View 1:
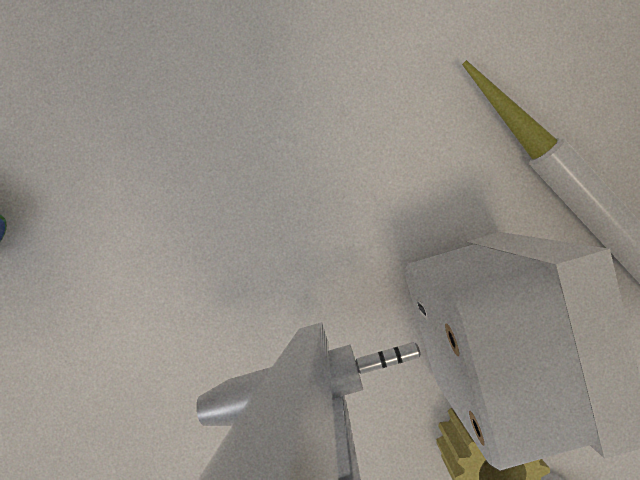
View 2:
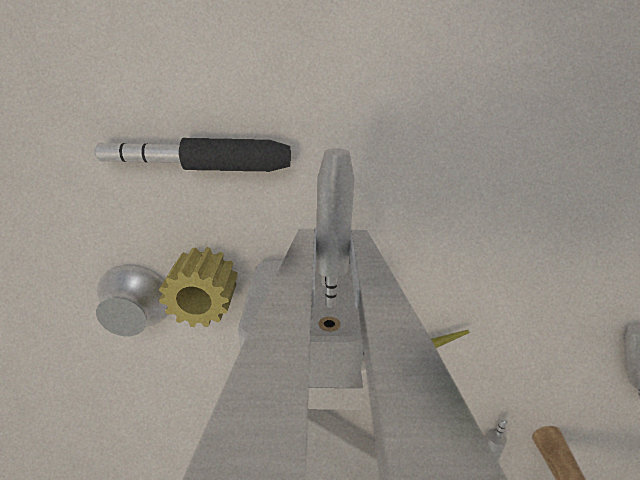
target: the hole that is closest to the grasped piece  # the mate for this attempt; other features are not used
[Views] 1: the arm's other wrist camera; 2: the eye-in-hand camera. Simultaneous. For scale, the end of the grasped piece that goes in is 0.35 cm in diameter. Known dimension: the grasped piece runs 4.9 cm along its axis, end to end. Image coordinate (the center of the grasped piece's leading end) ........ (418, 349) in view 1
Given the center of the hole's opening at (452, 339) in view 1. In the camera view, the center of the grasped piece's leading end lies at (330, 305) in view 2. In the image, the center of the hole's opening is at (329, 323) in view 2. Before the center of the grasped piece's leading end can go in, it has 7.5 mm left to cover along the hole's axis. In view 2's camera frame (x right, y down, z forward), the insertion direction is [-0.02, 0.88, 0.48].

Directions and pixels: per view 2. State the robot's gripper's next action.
It's lined up and straight, so guide it straight in.
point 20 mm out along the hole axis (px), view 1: (363, 365)
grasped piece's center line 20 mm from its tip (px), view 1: (330, 374)
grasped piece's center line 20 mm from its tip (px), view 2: (332, 250)
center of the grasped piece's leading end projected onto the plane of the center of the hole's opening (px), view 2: (329, 324)
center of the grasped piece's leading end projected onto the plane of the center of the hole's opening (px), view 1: (452, 339)
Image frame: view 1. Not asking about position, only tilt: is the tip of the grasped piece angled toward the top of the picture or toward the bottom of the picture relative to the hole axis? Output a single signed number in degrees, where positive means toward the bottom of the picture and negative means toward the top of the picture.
0
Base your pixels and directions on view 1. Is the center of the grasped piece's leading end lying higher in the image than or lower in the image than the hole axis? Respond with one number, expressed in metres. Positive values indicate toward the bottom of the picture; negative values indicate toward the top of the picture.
0.0000
